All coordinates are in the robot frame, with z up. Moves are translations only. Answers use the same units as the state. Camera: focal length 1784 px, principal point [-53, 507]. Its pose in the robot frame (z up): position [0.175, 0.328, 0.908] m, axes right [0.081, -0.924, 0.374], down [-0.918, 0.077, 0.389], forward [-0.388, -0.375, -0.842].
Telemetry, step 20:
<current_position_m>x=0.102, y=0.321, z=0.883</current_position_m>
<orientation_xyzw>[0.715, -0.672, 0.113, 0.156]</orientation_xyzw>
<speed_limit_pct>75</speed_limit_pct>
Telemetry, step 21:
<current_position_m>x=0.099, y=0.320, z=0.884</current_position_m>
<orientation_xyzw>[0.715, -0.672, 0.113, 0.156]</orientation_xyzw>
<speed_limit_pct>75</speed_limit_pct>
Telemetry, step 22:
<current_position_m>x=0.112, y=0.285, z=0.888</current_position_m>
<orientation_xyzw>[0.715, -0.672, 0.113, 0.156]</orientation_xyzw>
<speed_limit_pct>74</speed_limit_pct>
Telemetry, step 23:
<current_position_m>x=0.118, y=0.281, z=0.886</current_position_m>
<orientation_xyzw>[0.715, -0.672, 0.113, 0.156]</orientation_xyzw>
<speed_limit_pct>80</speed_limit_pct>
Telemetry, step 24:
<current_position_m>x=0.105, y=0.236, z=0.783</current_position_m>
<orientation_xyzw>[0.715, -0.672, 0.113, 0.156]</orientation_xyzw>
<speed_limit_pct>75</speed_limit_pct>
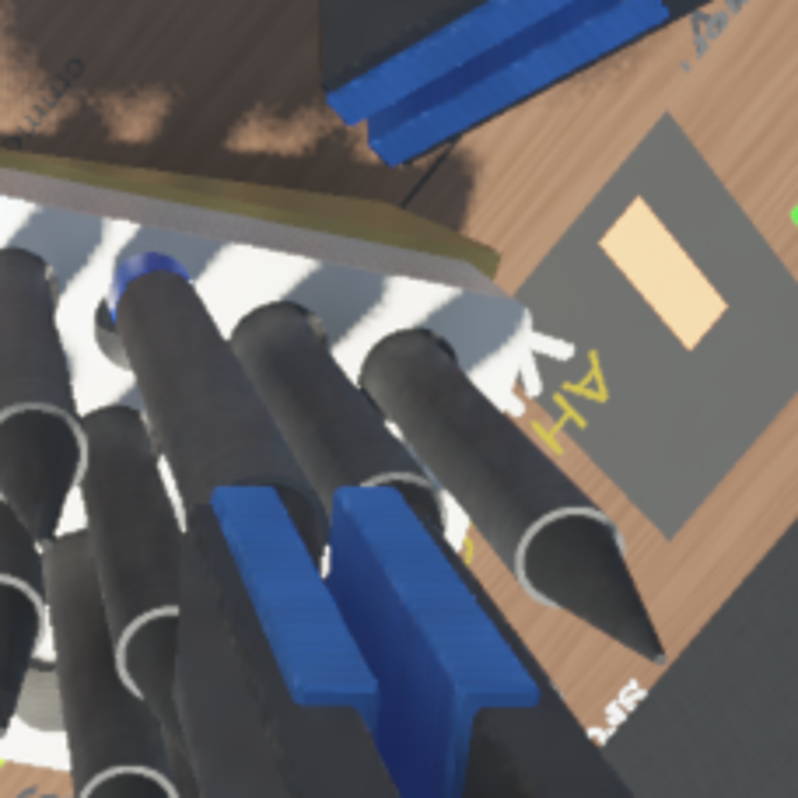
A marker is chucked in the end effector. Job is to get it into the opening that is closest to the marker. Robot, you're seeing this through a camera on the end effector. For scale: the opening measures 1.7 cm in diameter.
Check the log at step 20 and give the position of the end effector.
x=0.102, y=0.321, z=0.883
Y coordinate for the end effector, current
0.236 m
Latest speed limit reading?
75%
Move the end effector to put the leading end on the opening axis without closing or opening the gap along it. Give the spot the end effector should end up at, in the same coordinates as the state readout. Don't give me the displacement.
x=0.098, y=0.235, z=0.784
